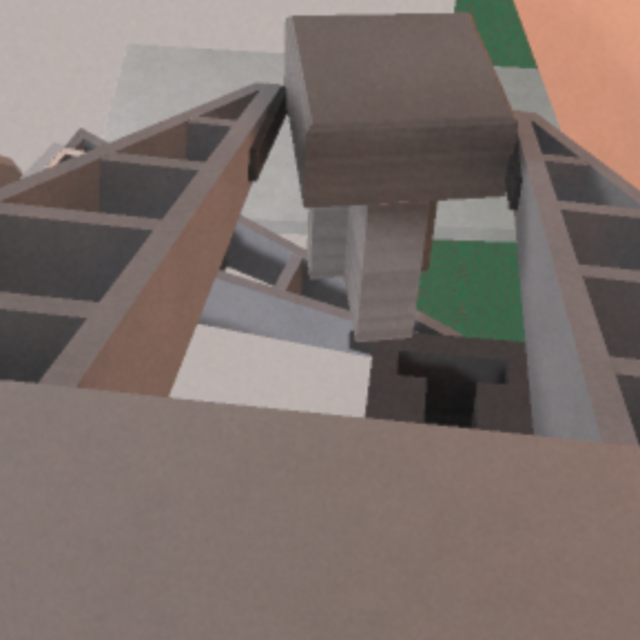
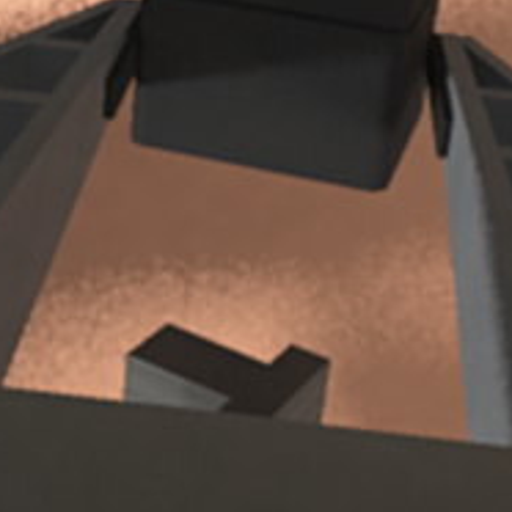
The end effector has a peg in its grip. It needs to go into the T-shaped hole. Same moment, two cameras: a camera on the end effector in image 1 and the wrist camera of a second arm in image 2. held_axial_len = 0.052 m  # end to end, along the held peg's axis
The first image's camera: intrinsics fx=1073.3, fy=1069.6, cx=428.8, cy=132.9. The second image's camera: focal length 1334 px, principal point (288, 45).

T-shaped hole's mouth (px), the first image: (451, 398)
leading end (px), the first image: (374, 294)
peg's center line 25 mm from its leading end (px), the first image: (384, 192)
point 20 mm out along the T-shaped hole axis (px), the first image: (459, 330)
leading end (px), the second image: (217, 367)
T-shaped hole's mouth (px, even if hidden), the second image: (285, 123)
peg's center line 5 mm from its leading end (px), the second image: (214, 398)
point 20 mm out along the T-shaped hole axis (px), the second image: (270, 252)
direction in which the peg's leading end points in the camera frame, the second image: [0.11, -0.93, -0.34]
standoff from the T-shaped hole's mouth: 29.8 mm
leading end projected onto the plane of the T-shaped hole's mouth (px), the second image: (238, 164)
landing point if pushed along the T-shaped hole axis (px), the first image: (368, 398)
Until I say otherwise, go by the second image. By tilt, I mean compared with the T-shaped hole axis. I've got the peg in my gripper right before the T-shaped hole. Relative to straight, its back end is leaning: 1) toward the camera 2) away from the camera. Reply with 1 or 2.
2
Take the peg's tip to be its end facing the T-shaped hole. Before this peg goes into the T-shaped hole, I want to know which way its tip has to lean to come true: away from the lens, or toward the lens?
Away from the lens
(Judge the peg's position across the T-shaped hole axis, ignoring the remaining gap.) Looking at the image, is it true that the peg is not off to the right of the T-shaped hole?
Yes
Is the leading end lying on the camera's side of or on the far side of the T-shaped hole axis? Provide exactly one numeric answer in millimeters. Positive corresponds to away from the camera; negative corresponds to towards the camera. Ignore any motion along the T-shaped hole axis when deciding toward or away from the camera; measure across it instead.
-16.0
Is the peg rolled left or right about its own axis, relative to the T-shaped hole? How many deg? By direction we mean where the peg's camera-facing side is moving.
14° left
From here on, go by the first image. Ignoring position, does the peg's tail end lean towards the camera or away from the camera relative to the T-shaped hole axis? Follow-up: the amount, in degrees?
1° towards
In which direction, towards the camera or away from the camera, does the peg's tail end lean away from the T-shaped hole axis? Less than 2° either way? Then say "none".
none
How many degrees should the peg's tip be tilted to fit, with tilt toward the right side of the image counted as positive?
2°
